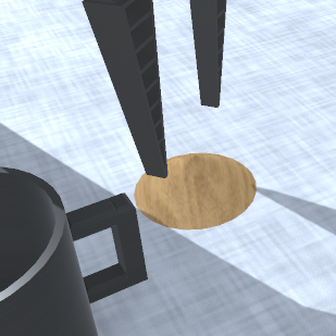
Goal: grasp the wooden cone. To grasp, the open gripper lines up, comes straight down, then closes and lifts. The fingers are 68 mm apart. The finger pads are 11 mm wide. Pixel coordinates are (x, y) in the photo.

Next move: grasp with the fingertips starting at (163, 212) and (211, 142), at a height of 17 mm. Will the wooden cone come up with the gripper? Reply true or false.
false
